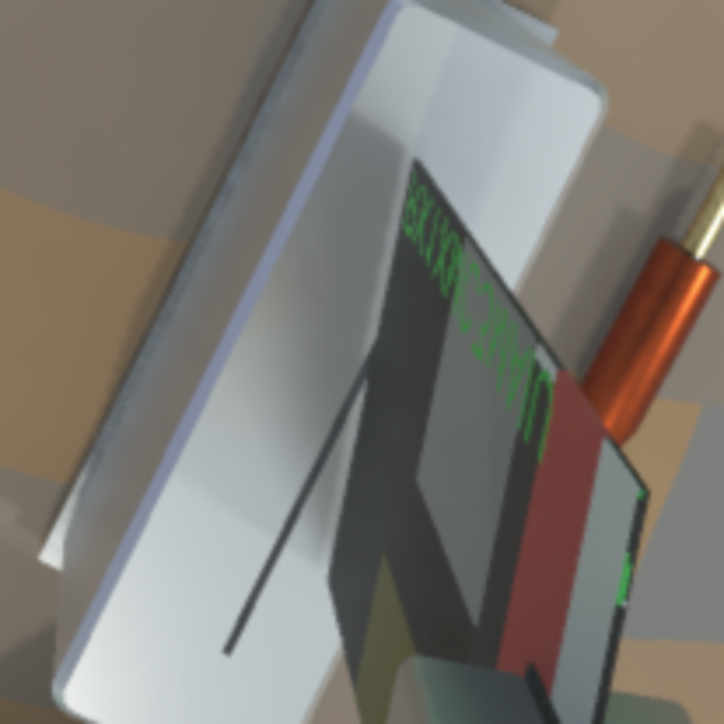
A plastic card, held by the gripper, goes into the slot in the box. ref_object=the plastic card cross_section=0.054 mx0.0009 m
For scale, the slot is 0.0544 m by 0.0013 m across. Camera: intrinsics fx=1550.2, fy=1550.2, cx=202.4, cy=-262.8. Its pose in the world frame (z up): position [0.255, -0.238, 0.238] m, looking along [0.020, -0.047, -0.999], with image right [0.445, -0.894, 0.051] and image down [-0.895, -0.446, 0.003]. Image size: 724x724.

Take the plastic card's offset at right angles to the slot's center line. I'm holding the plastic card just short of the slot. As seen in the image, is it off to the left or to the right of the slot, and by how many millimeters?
To the right, 9.8 mm

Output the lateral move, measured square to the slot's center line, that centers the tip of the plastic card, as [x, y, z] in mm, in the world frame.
[-13.8, 0.2, 0.0]

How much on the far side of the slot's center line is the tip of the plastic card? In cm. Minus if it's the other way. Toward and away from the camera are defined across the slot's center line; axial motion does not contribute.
-0.96

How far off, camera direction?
9.6 mm too close to the camera.

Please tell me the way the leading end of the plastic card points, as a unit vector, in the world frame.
[0.00, 0.00, -1.00]

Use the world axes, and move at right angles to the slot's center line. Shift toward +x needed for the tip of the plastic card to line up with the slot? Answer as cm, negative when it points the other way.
-1.38

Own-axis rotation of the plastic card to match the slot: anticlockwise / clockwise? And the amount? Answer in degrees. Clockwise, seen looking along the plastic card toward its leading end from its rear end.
Clockwise, 15°

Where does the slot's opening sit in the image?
(321, 460)

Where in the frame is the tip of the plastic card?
(372, 368)

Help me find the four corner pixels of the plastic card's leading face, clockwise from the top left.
(410, 168), (417, 169), (335, 569), (328, 568)

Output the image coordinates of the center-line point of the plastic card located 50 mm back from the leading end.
(458, 587)

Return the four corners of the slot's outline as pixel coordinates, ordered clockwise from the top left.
(408, 271), (417, 275), (233, 649), (224, 645)

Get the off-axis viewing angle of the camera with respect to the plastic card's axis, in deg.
24°

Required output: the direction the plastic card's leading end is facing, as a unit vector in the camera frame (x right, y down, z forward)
[-0.05, 0.00, 1.00]

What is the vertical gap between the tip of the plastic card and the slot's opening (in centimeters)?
0.18 cm

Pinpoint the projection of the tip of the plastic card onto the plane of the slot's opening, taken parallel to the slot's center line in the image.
(370, 362)

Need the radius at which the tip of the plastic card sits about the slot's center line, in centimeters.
1.38 cm
